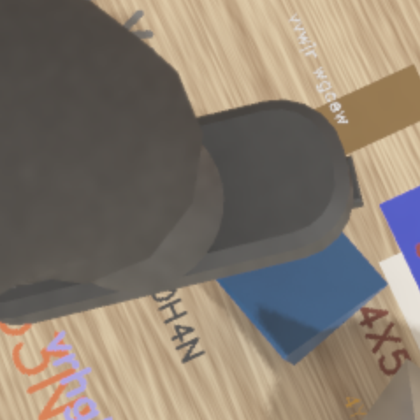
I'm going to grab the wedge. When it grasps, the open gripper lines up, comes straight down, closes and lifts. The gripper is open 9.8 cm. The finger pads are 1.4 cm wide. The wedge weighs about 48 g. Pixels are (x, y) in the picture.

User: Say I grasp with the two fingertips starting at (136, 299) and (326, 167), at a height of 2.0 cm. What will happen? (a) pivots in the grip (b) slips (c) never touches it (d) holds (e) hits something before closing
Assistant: c
